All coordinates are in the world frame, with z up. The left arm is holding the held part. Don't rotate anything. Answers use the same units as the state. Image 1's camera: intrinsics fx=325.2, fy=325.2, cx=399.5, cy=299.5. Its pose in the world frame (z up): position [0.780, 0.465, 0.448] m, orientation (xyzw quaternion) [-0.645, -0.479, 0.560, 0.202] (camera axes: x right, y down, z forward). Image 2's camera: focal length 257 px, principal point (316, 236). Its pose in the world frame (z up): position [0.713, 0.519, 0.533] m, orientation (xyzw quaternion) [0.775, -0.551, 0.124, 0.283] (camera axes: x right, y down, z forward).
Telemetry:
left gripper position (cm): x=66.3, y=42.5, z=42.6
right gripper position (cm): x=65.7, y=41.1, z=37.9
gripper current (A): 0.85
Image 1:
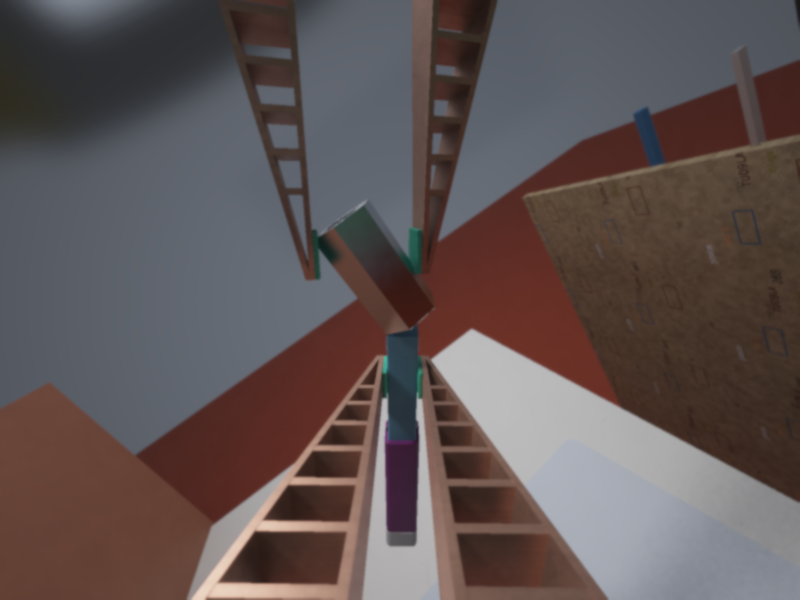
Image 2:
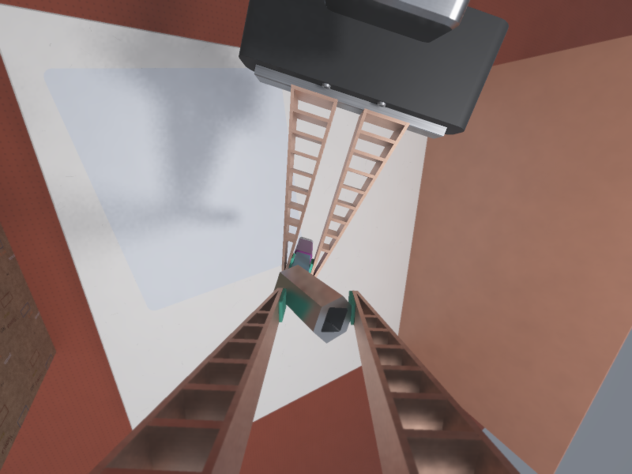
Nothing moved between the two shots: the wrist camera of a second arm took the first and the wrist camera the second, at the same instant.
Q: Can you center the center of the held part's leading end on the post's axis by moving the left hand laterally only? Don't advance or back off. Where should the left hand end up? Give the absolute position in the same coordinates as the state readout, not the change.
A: x=66.4, y=42.2, z=42.8
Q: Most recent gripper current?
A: 0.85 A
